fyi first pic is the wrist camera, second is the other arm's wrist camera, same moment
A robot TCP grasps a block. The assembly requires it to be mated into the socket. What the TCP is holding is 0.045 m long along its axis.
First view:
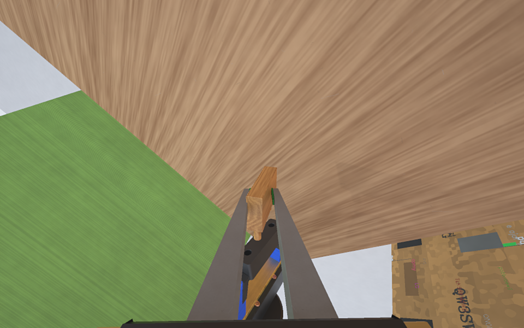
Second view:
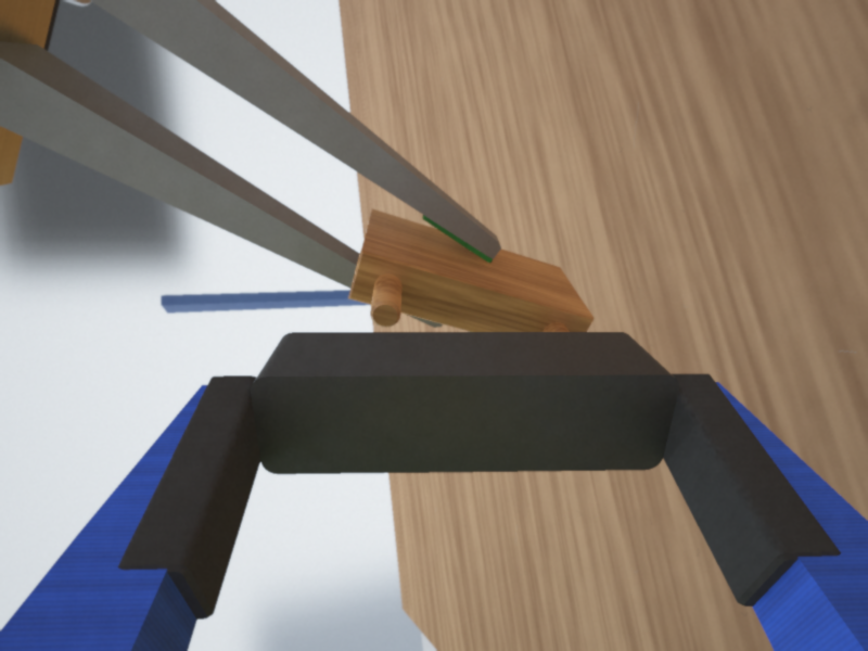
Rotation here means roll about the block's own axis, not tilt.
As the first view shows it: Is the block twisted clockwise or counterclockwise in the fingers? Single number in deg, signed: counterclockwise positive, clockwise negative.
-15
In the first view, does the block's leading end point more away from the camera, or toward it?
away
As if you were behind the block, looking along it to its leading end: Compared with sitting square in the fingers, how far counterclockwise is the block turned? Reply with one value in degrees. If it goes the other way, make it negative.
-15
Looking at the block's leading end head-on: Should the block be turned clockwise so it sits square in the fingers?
yes
